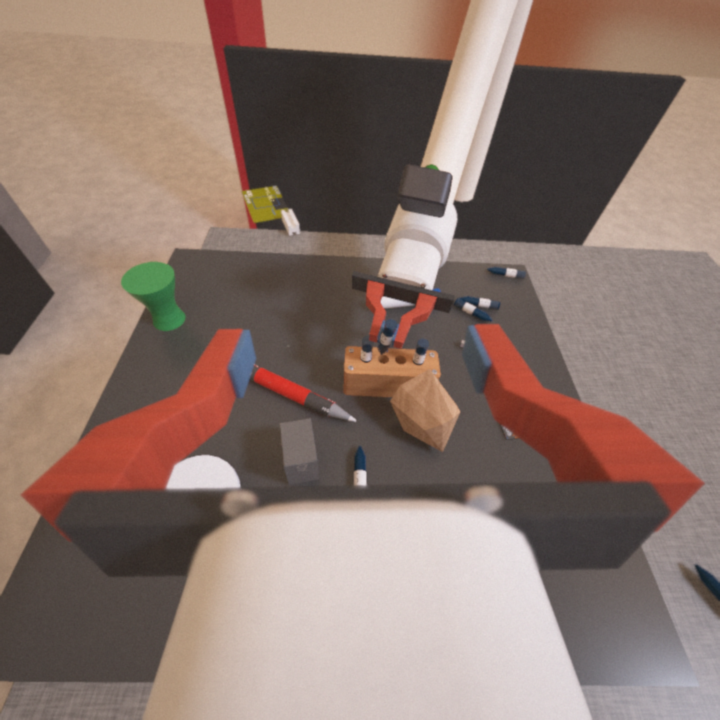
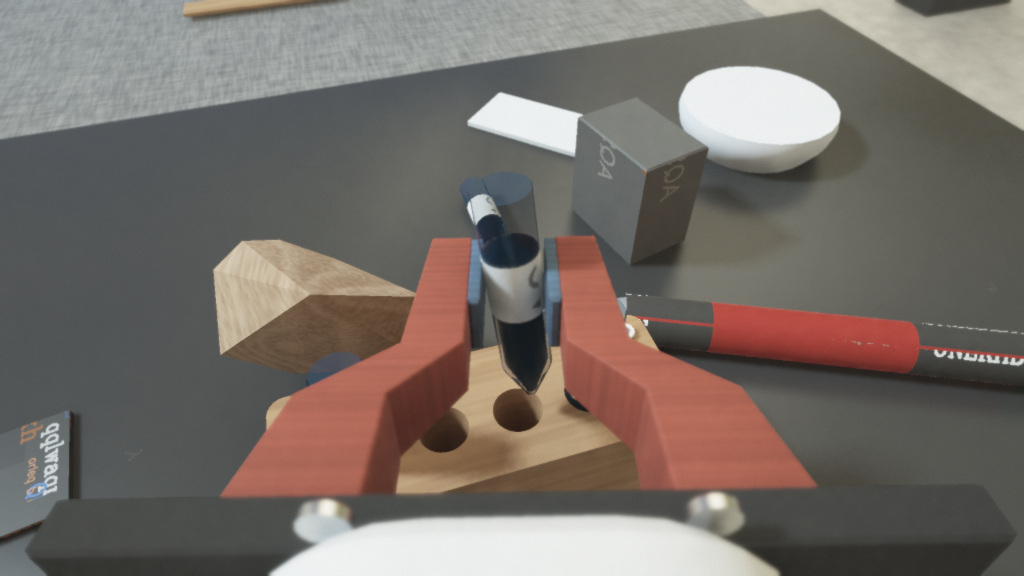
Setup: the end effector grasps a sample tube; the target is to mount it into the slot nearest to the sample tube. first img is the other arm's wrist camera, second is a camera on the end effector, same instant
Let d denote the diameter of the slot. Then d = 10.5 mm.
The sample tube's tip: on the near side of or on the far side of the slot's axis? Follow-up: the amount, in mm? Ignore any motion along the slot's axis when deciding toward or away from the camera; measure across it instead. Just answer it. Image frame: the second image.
Far side, 0.2 mm
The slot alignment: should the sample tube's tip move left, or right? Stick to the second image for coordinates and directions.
Left
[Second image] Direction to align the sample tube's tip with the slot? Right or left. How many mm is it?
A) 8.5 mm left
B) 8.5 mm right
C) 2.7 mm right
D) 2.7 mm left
D
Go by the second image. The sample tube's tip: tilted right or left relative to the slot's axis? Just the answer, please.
Right
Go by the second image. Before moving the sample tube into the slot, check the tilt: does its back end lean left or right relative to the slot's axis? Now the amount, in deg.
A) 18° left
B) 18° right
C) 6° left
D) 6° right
C
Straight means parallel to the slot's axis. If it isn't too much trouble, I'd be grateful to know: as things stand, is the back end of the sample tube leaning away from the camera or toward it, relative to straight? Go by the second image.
Away
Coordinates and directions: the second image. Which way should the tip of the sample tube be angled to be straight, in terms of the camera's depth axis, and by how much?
Away from the camera, 7°
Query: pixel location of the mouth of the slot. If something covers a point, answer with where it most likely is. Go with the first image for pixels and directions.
[383, 359]
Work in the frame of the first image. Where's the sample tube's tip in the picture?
[381, 353]
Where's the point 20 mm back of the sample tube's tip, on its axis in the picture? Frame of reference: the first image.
[385, 342]
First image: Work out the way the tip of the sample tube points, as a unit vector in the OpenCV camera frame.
[-0.12, 0.48, 0.87]
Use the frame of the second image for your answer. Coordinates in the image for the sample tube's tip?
[531, 390]
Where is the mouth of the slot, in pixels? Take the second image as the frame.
[517, 409]
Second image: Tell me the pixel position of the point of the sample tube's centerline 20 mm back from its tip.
[520, 317]
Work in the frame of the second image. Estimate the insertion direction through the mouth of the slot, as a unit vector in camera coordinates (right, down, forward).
[0.02, 0.69, 0.73]
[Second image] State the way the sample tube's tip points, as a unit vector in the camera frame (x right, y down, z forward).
[0.12, 0.76, 0.64]
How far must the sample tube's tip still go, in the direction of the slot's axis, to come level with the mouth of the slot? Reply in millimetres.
6.9 mm
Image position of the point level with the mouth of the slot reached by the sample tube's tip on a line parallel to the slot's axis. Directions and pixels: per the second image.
[531, 408]
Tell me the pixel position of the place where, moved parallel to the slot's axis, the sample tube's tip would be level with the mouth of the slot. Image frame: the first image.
[380, 358]
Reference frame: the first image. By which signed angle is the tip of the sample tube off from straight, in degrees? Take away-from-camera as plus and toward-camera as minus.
+7°
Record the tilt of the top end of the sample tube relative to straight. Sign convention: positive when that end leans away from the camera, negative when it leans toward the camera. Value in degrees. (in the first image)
-7°
